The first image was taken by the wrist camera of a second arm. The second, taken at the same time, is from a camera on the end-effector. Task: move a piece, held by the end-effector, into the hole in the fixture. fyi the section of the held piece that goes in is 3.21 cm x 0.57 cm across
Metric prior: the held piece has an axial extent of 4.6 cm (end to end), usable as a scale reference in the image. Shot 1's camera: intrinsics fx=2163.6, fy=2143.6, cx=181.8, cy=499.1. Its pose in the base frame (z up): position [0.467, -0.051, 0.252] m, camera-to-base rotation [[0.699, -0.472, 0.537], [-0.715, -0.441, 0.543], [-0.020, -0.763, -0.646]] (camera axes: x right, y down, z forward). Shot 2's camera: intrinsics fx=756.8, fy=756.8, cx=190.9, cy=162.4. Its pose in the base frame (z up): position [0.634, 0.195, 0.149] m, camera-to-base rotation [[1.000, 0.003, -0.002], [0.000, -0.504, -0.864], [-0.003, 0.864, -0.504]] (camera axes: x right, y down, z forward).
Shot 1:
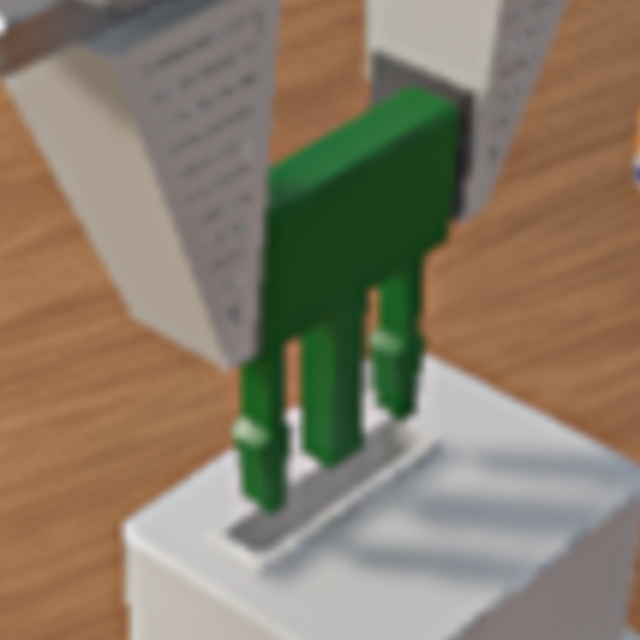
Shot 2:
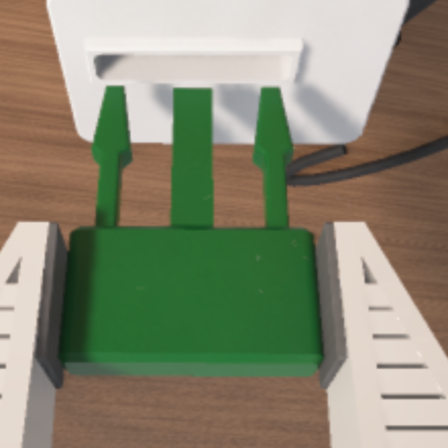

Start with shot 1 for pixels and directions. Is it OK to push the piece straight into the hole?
Yes. It's lined up and straight, so push it straight in.
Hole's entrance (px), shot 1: (327, 484)
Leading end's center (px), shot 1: (331, 453)
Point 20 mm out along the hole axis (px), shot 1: (331, 363)
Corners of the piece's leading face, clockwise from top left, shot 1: (238, 496), (386, 395), (419, 412), (271, 516)
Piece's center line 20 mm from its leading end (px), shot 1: (334, 329)
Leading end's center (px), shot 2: (192, 95)
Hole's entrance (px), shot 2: (193, 67)
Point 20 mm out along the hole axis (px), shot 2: (192, 169)
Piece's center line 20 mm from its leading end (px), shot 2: (192, 201)
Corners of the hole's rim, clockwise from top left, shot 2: (92, 54), (293, 54), (289, 80), (97, 80)
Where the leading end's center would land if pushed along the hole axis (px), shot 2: (193, 69)
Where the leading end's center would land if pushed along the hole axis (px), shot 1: (330, 486)
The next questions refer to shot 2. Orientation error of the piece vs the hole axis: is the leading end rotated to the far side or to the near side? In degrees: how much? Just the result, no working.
0°
